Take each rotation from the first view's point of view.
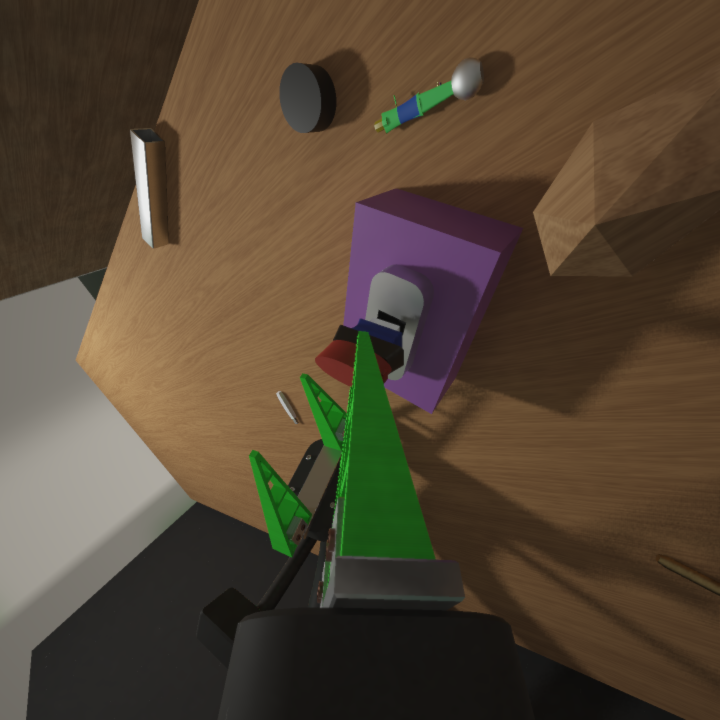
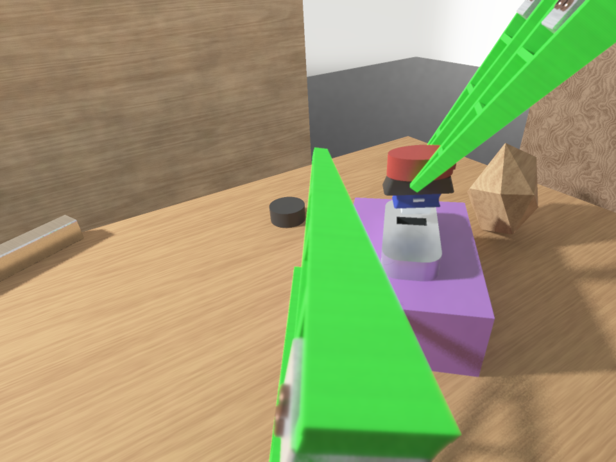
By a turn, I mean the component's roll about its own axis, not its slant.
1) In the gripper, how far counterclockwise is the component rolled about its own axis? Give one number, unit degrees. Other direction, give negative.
10
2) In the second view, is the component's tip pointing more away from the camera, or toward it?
away
